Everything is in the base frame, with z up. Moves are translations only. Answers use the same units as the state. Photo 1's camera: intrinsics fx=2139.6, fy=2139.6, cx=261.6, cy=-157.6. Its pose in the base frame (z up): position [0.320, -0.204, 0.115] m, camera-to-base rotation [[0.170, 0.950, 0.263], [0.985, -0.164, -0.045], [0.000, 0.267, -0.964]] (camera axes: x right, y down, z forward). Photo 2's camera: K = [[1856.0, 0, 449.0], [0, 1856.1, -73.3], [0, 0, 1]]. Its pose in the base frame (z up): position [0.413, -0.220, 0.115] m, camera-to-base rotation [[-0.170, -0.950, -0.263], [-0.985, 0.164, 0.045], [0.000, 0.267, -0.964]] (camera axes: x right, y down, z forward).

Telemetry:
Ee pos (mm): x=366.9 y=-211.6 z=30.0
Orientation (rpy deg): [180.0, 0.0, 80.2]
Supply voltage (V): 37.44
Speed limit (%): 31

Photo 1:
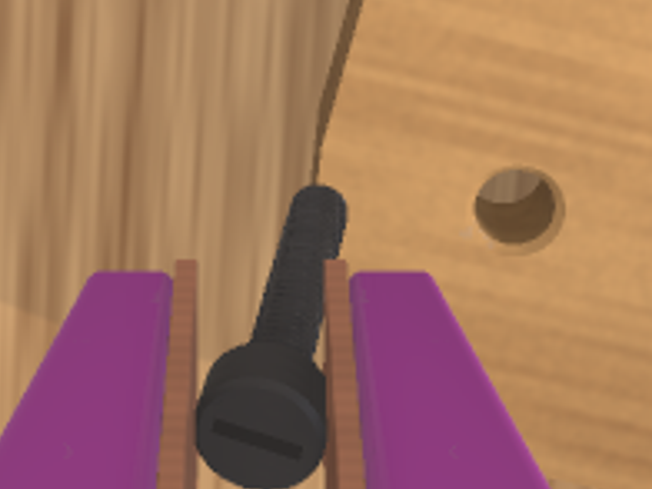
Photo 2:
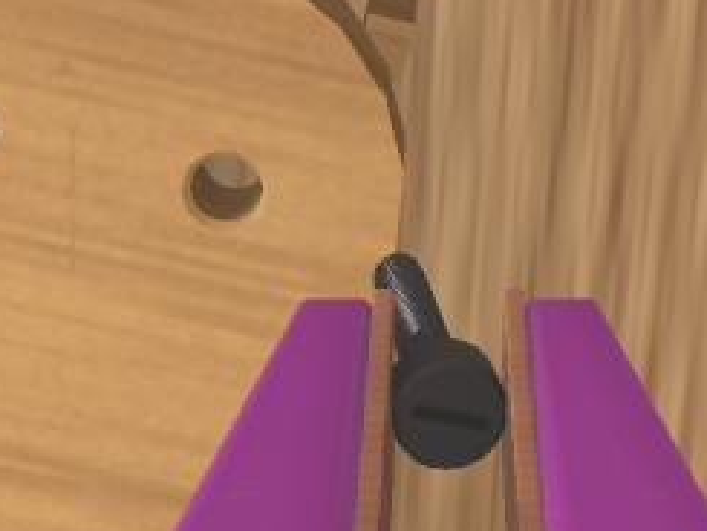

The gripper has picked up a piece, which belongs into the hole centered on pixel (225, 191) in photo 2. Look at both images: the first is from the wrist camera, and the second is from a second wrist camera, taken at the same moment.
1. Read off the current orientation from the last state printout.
[180.0, 0.0, 80.2]
